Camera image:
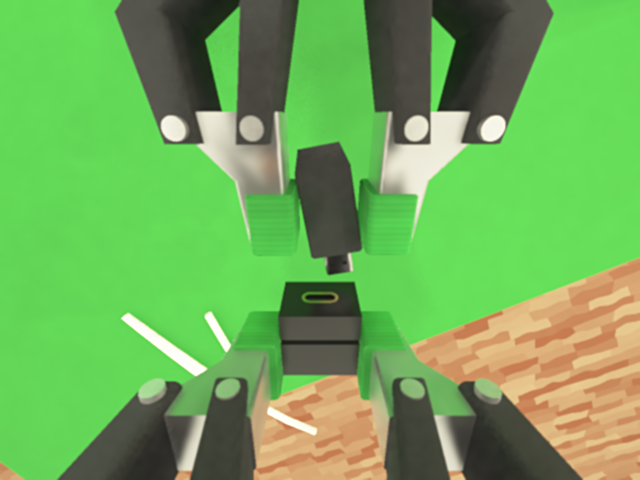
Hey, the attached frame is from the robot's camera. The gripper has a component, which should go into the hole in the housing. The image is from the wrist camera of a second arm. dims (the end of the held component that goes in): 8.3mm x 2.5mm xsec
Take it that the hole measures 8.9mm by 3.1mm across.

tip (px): [340, 272]
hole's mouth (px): [320, 297]
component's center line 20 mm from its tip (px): [328, 207]
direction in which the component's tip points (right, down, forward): [0.18, 0.94, 0.29]
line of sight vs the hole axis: 52.0°
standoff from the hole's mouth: 4.3 mm
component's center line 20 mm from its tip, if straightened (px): [342, 209]
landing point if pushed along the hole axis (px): [339, 284]
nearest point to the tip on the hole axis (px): [320, 284]
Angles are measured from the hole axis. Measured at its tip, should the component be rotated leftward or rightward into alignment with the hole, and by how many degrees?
Leftward, 10.6°
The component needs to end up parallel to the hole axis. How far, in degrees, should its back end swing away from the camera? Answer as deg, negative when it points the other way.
-7.4
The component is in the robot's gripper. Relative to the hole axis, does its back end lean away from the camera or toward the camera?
away
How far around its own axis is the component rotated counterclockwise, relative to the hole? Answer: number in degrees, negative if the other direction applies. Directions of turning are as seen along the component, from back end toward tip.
0.6
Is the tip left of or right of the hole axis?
right
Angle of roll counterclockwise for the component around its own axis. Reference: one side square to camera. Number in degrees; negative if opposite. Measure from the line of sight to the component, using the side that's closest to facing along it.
-0.1
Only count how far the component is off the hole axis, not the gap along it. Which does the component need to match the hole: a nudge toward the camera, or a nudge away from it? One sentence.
It needs a nudge toward the camera.
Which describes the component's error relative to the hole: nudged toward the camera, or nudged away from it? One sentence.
It's nudged away from the camera.
